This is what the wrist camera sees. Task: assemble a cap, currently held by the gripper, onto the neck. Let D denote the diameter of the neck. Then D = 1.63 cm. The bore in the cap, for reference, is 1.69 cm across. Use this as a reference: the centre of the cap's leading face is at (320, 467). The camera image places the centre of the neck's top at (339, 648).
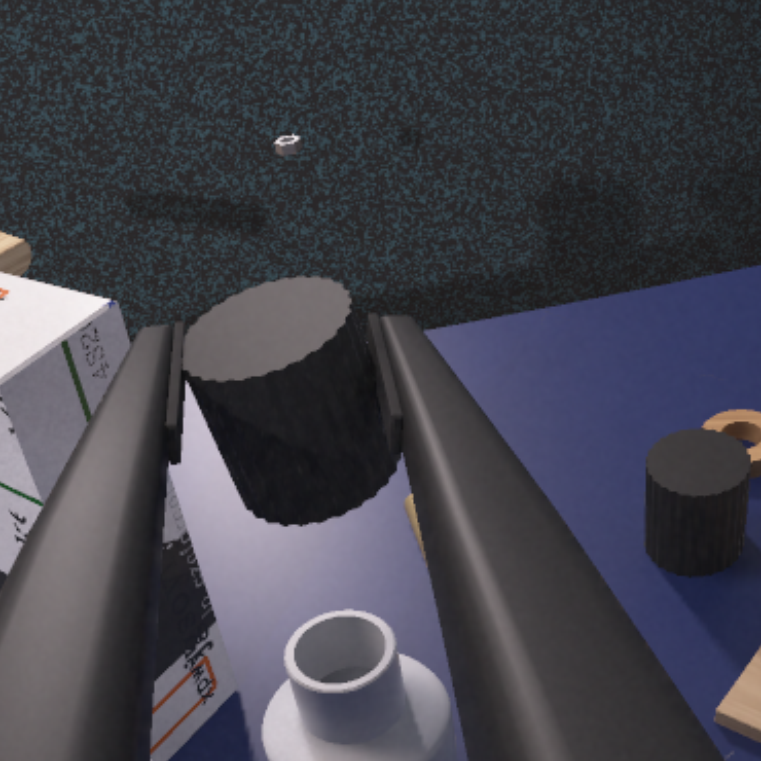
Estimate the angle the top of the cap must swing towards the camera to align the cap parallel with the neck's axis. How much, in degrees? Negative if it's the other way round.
1

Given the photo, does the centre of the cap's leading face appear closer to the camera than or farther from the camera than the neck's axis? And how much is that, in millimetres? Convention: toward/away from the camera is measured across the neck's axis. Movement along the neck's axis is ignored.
1.5 mm farther

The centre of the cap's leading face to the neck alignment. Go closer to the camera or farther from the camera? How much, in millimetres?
1.5 mm closer

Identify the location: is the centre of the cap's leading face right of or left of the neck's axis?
right

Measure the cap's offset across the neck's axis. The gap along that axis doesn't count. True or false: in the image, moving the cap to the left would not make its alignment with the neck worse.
True

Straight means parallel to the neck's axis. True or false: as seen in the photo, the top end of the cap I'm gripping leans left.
True

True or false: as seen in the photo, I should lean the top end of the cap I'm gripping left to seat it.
False

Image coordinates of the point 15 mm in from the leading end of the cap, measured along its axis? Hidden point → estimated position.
(282, 373)

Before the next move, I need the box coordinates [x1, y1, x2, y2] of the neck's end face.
[284, 608, 396, 691]

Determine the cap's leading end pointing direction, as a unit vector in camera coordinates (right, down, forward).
[0.33, 0.85, 0.41]

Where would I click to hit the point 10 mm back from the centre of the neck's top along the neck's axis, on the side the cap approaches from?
(328, 601)

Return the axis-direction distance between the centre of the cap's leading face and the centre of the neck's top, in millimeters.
32.1

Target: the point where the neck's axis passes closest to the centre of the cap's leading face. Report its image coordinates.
(300, 479)

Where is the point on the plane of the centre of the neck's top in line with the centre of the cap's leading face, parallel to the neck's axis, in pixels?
(356, 637)

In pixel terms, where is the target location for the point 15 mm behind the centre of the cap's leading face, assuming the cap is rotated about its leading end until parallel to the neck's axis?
(299, 369)
